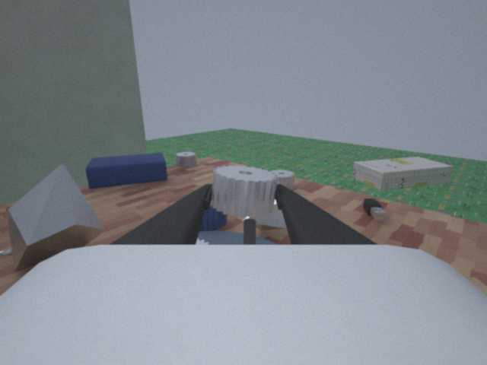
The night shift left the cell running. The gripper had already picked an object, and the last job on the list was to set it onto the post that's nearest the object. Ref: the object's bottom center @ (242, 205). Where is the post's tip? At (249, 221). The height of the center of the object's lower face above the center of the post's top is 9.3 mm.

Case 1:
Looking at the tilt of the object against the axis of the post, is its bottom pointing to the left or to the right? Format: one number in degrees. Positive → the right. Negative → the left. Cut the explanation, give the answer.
-6
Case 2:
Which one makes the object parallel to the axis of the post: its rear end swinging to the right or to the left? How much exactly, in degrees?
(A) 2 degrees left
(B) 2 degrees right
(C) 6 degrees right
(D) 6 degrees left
D
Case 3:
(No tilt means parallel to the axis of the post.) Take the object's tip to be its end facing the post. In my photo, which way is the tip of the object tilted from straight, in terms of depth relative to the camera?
Toward the camera
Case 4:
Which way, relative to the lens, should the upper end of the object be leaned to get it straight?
Toward the lens
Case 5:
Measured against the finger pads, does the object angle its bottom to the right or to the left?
left
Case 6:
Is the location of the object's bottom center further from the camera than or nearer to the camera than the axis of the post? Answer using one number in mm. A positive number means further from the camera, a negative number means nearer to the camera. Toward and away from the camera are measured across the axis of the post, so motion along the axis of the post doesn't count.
-1
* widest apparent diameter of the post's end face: 13 px
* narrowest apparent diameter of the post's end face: 6 px
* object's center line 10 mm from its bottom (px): (244, 186)
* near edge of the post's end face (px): (249, 224)
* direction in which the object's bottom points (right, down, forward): [-0.10, 0.96, 0.26]
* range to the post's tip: 14.0 cm
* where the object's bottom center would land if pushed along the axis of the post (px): (242, 222)
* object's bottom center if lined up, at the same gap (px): (249, 204)
